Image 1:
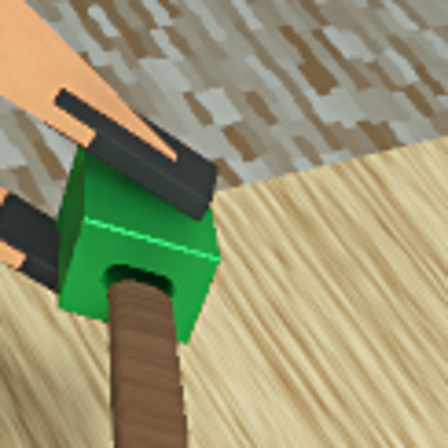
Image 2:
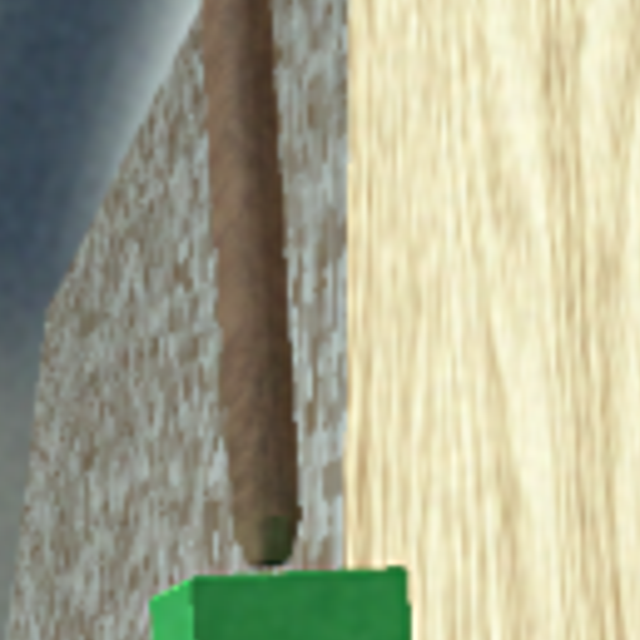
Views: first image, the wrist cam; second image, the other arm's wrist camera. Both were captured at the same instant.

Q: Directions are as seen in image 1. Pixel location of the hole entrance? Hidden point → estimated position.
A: (138, 285)
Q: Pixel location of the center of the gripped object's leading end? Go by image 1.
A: (139, 290)
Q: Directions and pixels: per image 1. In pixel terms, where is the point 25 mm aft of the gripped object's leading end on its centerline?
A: (144, 354)
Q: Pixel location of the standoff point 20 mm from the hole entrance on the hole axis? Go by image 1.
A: (141, 334)
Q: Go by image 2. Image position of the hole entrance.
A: (268, 582)
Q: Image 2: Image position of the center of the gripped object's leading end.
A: (268, 564)
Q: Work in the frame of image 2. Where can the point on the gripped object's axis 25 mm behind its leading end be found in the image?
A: (253, 308)
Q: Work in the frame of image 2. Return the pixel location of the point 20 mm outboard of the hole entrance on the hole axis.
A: (255, 378)
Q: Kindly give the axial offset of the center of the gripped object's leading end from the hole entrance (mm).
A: 2
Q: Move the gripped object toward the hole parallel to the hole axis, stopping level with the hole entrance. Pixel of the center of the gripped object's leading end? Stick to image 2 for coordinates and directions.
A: (270, 582)
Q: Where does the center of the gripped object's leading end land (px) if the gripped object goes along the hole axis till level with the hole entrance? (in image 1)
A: (139, 286)
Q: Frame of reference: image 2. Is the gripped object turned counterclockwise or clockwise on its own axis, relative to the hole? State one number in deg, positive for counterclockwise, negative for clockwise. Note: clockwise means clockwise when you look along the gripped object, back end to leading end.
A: 0
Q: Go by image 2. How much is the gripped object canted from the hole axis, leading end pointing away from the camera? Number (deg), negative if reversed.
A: 0
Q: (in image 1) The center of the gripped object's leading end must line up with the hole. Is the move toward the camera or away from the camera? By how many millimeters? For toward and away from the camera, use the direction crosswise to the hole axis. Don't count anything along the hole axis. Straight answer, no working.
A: 0 mm
